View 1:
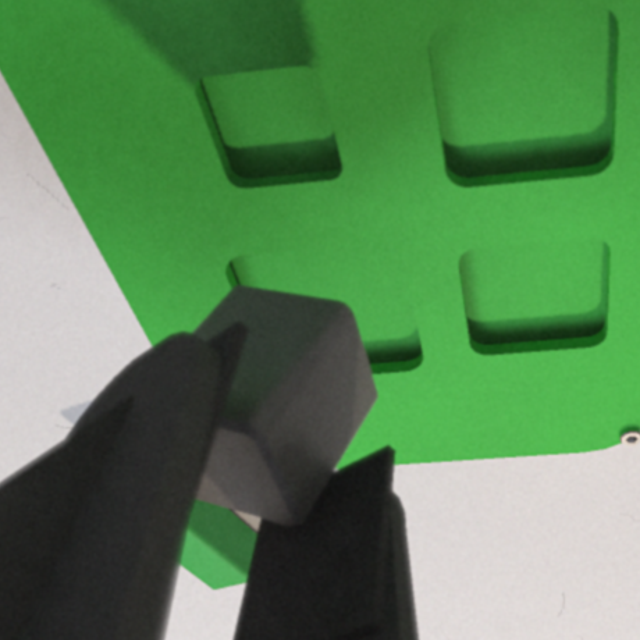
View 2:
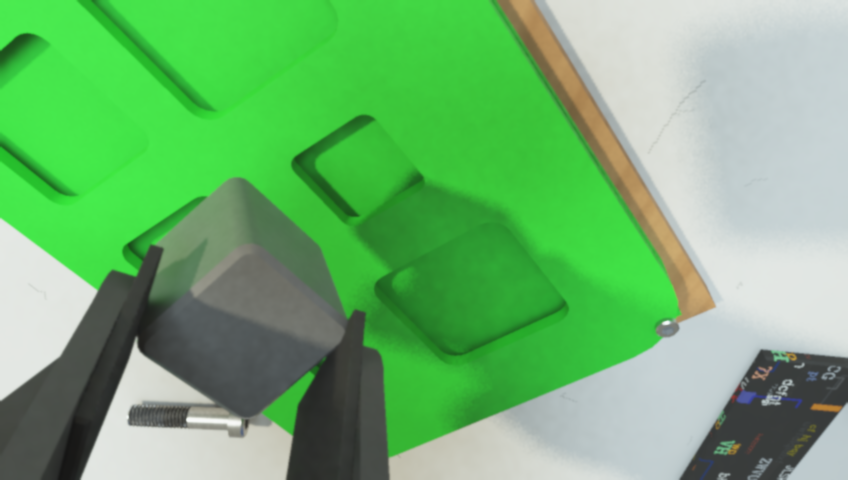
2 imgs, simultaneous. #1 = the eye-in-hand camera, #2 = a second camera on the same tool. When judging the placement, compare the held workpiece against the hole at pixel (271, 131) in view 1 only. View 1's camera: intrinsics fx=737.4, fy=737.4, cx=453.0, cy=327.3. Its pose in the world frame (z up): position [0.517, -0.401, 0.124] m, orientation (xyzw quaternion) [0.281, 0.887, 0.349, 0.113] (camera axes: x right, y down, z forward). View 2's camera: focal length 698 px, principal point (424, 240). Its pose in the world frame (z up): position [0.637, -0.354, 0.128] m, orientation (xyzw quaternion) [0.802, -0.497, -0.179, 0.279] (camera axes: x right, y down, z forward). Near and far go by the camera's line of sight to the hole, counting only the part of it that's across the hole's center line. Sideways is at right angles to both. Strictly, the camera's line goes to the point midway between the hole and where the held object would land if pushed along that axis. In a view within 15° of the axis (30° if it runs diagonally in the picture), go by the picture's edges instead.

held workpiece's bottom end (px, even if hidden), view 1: (309, 341)
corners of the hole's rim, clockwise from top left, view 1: (189, 78), (317, 64), (345, 179), (231, 190)
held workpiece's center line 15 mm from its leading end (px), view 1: (245, 427)
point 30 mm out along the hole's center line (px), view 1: (224, 255)
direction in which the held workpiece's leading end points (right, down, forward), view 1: [0.36, -0.65, 0.66]
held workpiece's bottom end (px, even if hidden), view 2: (236, 254)
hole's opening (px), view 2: (358, 173)
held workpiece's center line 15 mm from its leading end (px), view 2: (244, 312)
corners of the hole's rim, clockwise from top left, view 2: (284, 162), (367, 109), (430, 184), (350, 230)
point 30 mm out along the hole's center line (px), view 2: (341, 288)
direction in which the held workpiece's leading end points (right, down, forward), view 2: [-0.29, -0.44, 0.85]
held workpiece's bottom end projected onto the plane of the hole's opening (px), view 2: (276, 137)
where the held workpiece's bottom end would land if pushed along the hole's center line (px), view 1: (338, 205)
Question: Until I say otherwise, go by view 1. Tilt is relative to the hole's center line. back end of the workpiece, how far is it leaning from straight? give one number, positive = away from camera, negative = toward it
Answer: +9.2°
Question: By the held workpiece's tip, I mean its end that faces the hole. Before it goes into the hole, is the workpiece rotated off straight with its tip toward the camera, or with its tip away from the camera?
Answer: It's rotated with its tip toward the camera.
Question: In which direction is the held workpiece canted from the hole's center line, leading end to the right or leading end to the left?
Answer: right
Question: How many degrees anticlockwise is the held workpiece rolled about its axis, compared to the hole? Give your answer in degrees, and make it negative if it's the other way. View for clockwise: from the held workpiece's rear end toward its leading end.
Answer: 1.5
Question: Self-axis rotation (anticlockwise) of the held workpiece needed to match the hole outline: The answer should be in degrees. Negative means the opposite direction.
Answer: -1.5
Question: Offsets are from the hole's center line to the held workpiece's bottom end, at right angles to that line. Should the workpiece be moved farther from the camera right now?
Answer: No
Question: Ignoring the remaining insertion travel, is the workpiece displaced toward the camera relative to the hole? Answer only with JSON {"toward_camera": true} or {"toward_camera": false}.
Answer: {"toward_camera": false}
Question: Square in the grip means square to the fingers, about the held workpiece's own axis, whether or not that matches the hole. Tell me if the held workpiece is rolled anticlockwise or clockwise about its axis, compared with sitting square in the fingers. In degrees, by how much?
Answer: 26.7 degrees clockwise
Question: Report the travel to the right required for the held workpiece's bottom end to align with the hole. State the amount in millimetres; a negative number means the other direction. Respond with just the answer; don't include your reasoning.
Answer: -12.6
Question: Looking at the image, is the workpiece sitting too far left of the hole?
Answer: No
